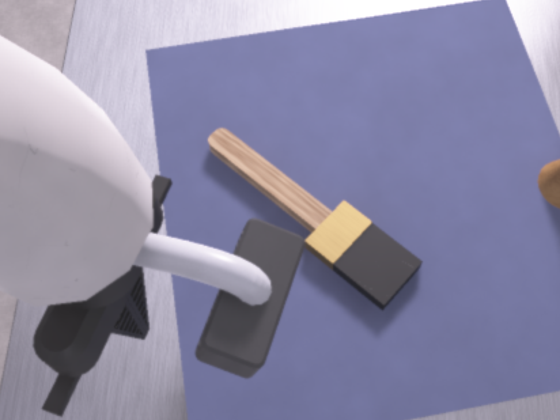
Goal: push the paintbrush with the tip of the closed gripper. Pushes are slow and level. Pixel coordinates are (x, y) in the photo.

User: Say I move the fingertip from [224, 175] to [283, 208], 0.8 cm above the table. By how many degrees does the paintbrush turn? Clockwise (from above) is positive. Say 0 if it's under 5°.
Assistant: 0
